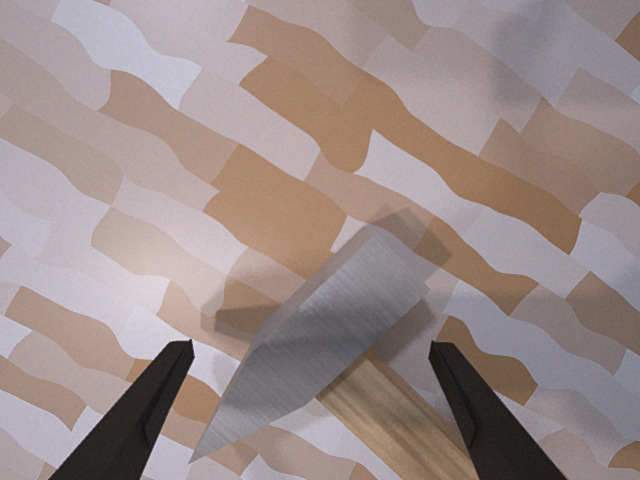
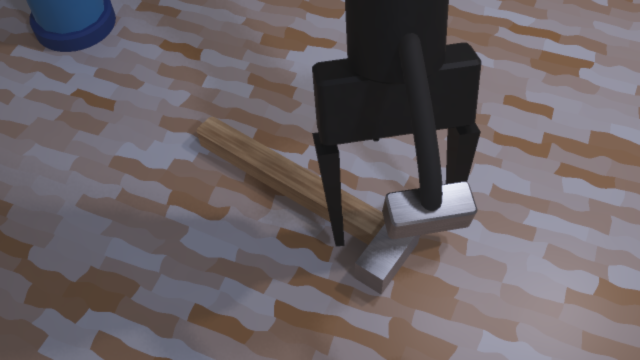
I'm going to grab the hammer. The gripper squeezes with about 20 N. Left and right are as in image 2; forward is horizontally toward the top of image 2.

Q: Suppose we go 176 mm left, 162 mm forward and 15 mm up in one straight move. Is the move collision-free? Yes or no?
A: No
